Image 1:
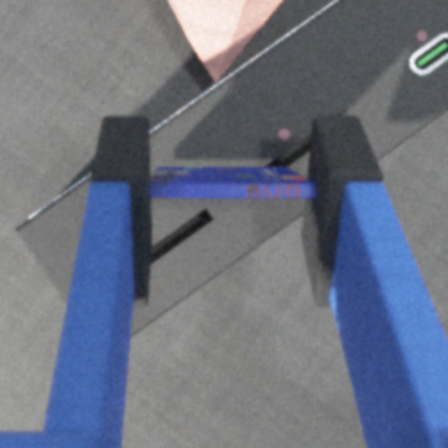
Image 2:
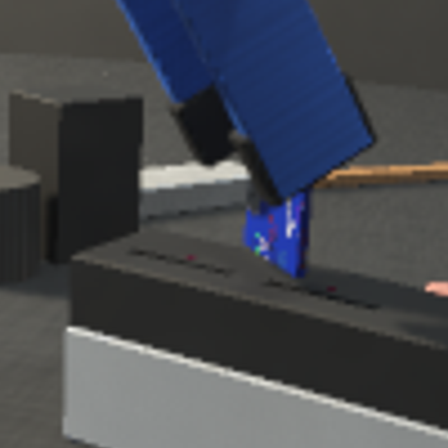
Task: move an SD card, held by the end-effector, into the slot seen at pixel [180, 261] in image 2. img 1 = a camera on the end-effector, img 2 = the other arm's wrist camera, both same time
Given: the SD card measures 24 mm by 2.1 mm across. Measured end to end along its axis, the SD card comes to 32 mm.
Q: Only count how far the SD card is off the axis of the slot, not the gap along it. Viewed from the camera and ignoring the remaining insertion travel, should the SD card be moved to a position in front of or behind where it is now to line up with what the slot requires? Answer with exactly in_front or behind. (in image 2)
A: behind
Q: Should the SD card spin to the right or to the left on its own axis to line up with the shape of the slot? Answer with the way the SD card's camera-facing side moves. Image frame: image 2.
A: right
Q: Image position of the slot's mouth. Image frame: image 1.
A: (157, 251)
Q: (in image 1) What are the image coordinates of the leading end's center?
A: (222, 172)
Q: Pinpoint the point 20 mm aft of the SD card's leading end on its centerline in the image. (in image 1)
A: (228, 182)
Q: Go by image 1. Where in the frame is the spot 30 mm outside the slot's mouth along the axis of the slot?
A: (148, 290)
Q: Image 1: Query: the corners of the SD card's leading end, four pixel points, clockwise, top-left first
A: (158, 166), (286, 166), (286, 177), (158, 177)
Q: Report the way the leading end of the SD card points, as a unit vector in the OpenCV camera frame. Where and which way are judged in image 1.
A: [0.01, 0.06, 1.00]
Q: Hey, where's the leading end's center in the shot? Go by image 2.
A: (273, 260)
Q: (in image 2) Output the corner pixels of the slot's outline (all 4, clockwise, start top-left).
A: (127, 251), (134, 249), (235, 272), (228, 275)
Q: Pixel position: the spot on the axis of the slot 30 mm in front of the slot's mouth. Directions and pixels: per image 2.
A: (186, 117)
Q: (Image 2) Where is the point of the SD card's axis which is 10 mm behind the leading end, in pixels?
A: (277, 212)
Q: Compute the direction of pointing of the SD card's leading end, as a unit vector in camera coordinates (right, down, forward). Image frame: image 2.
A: [-0.03, 0.92, 0.40]
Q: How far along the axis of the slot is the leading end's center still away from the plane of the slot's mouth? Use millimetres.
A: 3 mm
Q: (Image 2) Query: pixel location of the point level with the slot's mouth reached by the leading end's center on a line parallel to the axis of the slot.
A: (272, 274)
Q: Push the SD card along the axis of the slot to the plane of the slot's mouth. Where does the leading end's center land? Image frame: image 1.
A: (221, 170)
